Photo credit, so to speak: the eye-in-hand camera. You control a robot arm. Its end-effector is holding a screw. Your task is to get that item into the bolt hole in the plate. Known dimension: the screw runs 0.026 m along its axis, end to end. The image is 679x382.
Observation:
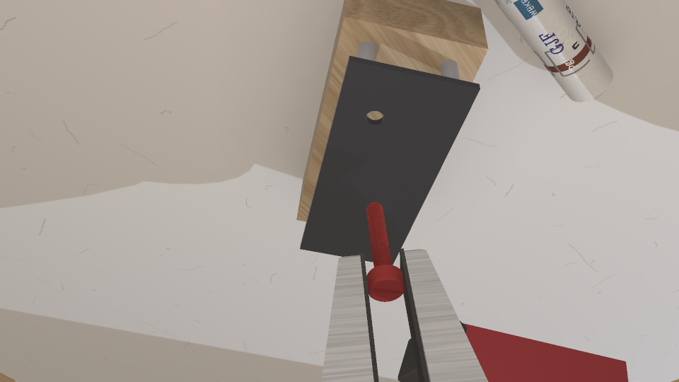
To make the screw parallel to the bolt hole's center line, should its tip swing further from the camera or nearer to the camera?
nearer
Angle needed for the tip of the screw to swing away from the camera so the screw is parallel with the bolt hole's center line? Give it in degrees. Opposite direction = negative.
-9
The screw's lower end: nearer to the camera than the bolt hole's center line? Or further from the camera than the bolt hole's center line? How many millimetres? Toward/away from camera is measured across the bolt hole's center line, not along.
0.1 mm further
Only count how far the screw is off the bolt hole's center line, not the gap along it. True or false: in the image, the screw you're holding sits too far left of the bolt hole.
False
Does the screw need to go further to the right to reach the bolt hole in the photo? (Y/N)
N
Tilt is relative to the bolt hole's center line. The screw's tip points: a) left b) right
a
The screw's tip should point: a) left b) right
b
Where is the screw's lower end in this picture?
(374, 208)
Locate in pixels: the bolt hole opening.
(374, 118)
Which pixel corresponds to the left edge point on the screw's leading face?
(366, 208)
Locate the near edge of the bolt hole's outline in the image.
(375, 110)
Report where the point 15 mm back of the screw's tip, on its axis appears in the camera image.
(381, 253)
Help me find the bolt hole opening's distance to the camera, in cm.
15.6 cm
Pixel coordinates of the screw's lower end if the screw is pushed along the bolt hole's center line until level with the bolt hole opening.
(377, 118)
